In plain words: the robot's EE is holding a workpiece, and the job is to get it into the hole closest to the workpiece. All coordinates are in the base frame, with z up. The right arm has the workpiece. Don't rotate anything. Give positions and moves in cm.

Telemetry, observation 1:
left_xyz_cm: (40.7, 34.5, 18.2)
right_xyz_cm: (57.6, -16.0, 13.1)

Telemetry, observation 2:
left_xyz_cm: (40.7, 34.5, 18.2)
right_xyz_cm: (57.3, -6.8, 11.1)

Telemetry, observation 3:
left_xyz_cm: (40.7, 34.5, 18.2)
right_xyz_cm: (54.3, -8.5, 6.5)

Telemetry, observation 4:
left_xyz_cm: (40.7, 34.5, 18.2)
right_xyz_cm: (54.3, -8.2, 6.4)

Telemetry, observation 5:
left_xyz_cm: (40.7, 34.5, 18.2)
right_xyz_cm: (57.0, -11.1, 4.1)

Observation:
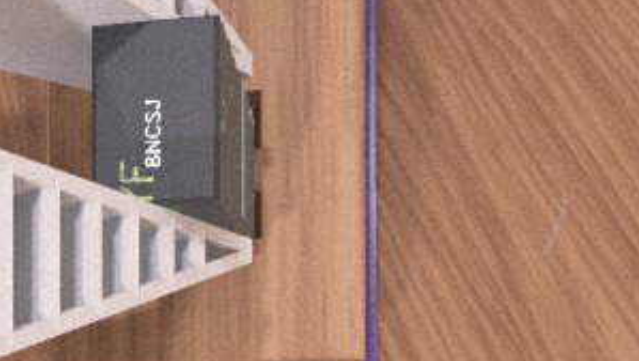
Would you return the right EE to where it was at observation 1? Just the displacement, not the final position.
(0.6, -4.9, 9.0)

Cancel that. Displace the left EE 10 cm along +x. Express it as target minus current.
(10.0, 0.0, 0.0)
